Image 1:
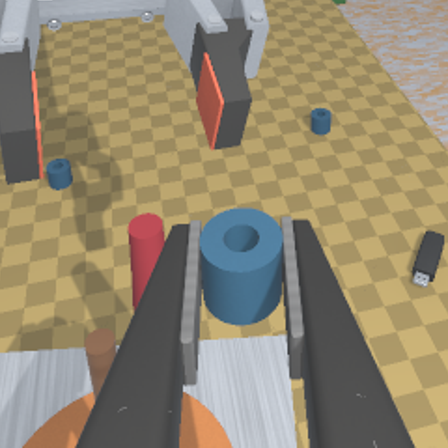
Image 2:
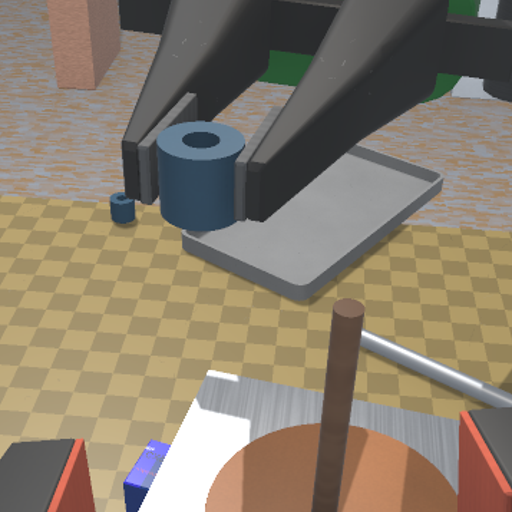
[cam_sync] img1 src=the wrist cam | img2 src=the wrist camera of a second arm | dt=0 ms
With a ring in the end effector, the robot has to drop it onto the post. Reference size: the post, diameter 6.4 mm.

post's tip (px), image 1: [99, 341]
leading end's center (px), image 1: [242, 291]
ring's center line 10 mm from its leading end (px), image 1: [241, 256]
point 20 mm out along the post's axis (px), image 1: [88, 275]
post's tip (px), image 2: [348, 307]
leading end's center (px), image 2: [202, 210]
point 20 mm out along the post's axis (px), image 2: [359, 220]
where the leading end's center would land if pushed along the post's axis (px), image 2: [203, 275]
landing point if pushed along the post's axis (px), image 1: [243, 340]

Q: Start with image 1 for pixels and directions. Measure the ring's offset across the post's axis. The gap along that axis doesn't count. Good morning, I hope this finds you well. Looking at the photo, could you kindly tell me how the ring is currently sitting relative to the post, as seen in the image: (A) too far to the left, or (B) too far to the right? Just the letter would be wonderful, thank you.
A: B

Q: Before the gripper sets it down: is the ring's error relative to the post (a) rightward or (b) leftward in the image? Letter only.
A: a
